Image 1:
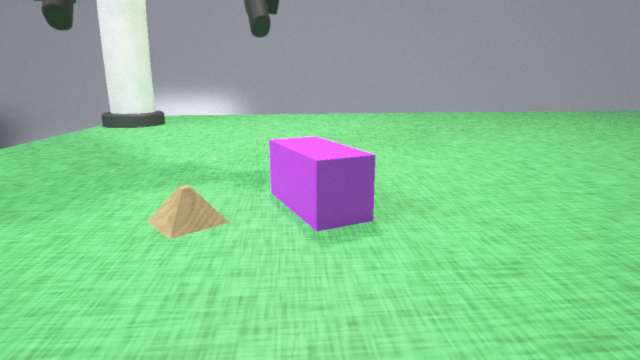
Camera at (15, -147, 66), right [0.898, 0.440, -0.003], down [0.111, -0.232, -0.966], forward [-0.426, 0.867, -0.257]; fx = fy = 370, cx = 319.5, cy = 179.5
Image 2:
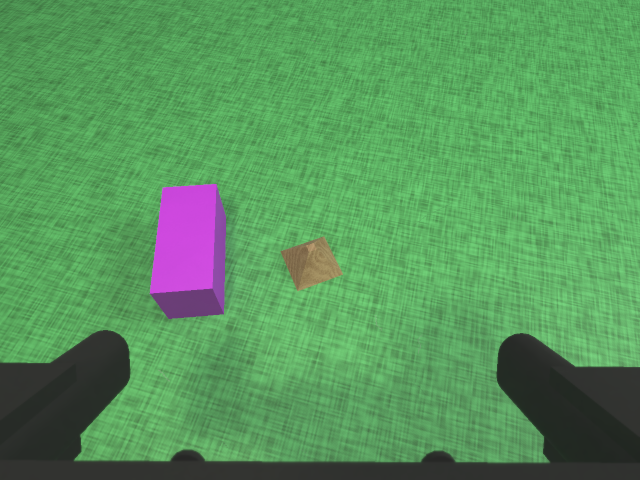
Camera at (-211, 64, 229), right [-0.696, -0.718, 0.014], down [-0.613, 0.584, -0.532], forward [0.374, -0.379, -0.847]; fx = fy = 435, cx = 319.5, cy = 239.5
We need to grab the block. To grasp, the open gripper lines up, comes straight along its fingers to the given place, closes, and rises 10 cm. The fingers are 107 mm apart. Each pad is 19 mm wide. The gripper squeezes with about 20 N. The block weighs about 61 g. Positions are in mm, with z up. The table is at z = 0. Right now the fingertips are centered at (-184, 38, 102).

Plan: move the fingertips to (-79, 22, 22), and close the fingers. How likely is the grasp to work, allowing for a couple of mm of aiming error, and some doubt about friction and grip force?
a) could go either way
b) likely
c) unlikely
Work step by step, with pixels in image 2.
Open fingertips: (106, 247) and (299, 249)
Their height above the table: 22 mm
Way in: clear.
The fingers overlap it by 23 mm from their tips.
Width at the pads: 31 mm
Once gripped, the pads press on it about 5° from head-on.
Weight: about 61 g
Center of mass: (193, 250)
The pads can hold that.
Answer: b
